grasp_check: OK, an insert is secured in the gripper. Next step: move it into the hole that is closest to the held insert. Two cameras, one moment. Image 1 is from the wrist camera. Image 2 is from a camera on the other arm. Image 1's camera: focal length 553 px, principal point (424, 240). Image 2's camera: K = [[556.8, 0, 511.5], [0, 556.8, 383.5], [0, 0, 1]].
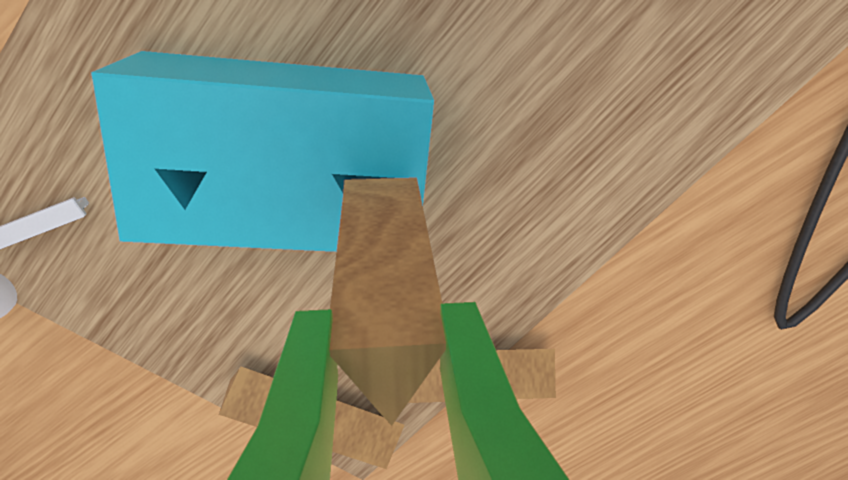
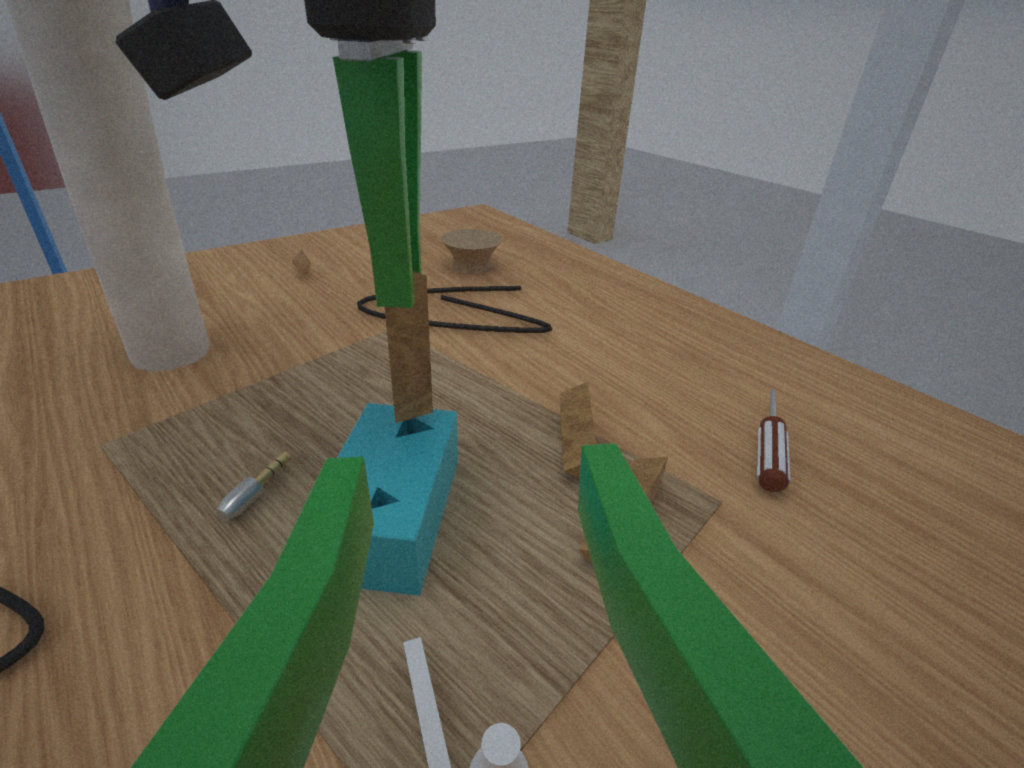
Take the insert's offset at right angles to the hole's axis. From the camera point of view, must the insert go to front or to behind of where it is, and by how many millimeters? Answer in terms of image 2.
To front, 5.4 mm
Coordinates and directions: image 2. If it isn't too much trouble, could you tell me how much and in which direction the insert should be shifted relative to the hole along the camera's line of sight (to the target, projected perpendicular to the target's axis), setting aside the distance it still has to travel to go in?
5.4 mm toward the camera
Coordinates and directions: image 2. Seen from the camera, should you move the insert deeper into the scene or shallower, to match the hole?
Shallower
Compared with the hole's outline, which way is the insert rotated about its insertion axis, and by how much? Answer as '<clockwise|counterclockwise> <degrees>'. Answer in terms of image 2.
counterclockwise 6
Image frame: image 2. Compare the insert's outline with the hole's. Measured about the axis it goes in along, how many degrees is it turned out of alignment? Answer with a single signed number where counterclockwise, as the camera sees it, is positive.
+6 degrees
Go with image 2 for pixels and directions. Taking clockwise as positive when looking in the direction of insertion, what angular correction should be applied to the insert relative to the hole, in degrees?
6°
